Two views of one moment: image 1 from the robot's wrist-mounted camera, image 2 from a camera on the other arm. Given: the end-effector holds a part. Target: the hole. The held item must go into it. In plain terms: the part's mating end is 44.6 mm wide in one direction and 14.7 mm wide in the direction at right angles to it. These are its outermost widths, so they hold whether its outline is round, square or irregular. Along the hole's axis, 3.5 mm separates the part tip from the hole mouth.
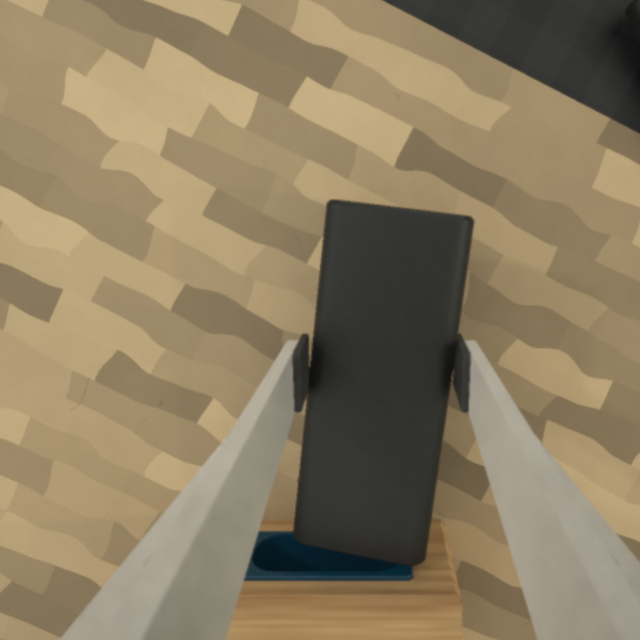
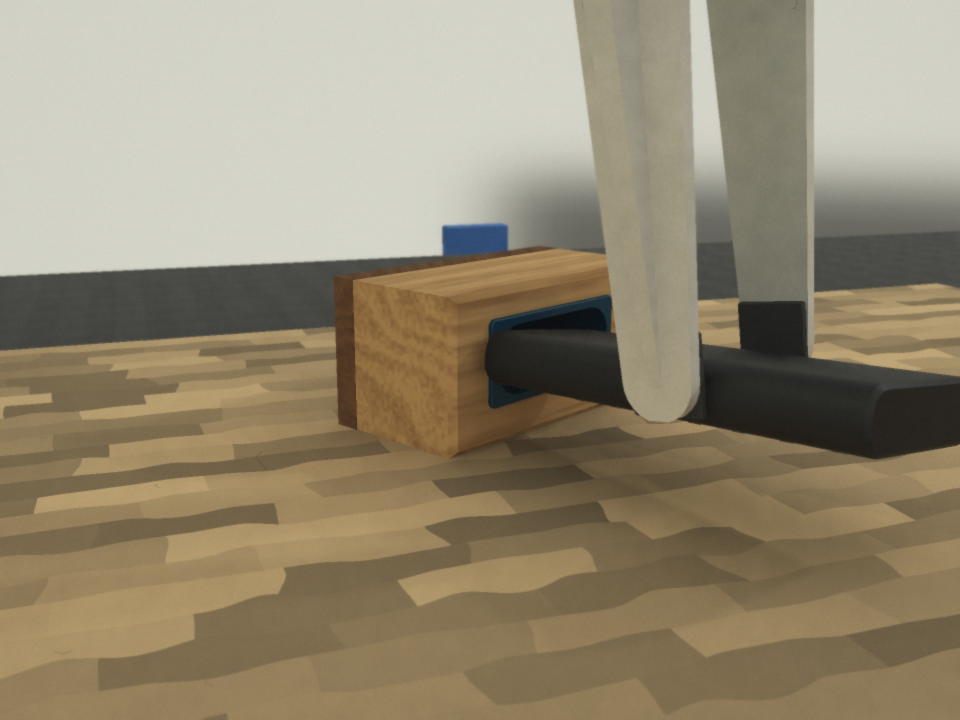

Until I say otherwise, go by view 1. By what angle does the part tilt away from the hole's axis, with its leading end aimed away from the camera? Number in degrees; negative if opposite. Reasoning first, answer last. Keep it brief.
Leading end at [359, 542]
50 mm back along its center line: [376, 400]
If it were straight, that would be at [358, 395]
The difference has a component of 4.1 px toward the camera
At about 0.99 px/mm, that's 4.1 / 0.99 = 4.1 mm
Its rear end leans asin(4.1 / 50) = 5° that way, so its leading end points away from the camera
Answer: +5
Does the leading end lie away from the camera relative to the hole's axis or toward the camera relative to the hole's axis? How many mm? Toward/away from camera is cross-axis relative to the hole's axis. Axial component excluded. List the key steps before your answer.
View 1: leading end at [359, 542], hole at [328, 551]
View 2: leading end at [542, 355], hole at [555, 349]
Let g be the gap along the axis, d the offset away from view 1's camera, and s the offset to the right in view 1
s ≈ 10.2 mm
In view 1 it looks 2.0 mm out along the axis: 0.85 g + 0.53 d - 0.02 s = 2.0
In view 2 it looks 2.4 mm across the axis (down is positive): 0.93 d + 0.36 s = 2.4
Solving: g = 3.4 mm, d = -1.4 mm
Answer: Toward, 1.4 mm
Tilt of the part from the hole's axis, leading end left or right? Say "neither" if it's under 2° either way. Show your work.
Leading end at [359, 542]
50 mm back along its center line: [376, 400]
If it were straight, that would be at [358, 395]
The difference has a component of 17.3 px right
At about 3.1 px/mm, that's 17.3 / 3.1 = 5.6 mm
Its rear end leans asin(5.6 / 50) = 6° that way, so its leading end points left
Answer: Left
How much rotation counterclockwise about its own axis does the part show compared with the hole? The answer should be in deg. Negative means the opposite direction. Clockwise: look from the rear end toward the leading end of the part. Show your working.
Across its leading end, its midline runs from [297, 530] to [422, 555]
Matched to the hole, that would run from [295, 535] to [422, 549]
So it's rolled about 8° clockwise
Answer: -8
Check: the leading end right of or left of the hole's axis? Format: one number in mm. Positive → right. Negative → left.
+10.2
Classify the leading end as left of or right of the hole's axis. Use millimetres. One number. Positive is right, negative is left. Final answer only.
+10.2
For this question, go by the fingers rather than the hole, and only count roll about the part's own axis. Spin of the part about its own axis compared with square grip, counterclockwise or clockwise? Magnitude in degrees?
Clockwise, 8°
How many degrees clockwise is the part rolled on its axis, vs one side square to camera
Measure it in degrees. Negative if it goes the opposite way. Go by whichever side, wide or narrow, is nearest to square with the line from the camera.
+6
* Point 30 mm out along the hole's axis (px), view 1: [328, 464]
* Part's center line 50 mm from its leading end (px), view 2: [682, 377]
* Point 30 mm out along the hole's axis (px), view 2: [641, 366]
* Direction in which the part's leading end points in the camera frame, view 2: [-0.64, -0.11, 0.76]
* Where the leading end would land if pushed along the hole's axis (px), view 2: [533, 353]
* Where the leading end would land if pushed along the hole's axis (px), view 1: [359, 552]
